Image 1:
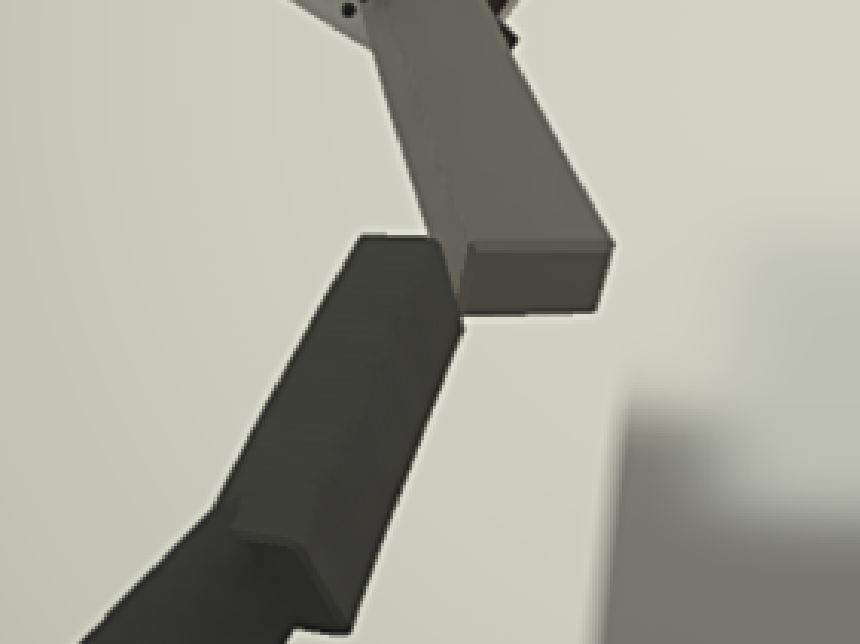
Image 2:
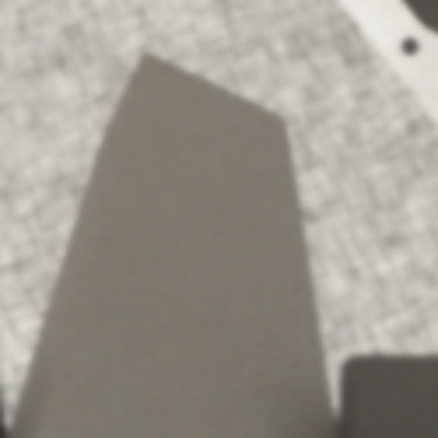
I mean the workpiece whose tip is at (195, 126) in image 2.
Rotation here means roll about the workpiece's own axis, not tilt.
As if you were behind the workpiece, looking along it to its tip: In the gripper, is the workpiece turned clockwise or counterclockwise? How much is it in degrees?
27 degrees clockwise

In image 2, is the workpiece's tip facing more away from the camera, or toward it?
Away
